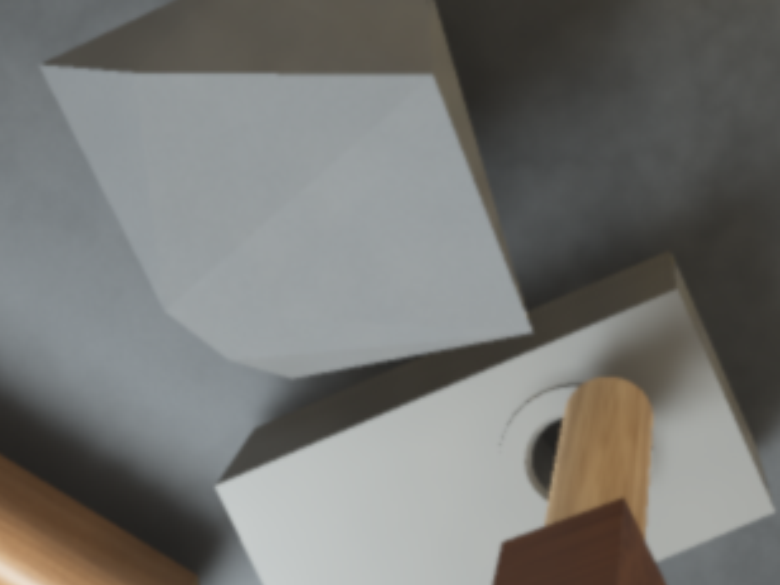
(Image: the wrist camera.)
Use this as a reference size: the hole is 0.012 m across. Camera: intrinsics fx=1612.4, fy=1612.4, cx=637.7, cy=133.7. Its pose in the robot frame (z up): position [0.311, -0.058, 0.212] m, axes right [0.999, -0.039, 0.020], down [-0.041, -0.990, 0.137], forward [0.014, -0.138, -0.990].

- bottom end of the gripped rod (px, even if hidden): [609, 412]
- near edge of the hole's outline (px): [576, 417]
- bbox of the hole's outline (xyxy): [531, 417, 620, 503]
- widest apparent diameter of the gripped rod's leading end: 68 px
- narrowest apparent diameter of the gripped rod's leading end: 61 px
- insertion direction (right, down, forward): [-0.02, -0.14, 0.99]
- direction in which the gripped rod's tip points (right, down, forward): [0.04, -0.29, 0.96]
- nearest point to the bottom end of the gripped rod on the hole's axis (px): [575, 465]
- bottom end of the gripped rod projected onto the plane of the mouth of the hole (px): [609, 408]

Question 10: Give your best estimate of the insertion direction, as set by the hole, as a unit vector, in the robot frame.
[0.00, 0.00, -1.00]

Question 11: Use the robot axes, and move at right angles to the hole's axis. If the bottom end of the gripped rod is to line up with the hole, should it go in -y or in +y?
-y

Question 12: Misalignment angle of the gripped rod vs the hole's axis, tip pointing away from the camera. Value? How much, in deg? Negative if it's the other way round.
-9

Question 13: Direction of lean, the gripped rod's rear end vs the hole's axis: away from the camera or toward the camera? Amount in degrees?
9° away

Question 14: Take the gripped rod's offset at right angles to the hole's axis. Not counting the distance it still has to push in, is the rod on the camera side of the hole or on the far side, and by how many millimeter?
On the camera side, 7.4 mm.

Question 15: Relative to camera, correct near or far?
Far

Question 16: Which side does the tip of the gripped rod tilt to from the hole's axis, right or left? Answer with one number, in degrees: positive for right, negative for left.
+3

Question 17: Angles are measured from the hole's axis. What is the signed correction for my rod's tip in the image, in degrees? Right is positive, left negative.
-3°

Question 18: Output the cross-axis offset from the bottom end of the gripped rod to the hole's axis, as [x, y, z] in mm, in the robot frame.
[-4.8, -7.1, 0.0]

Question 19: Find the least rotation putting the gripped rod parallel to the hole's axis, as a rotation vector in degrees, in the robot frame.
[-9, 4, 0]
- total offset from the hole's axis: 8.5 mm
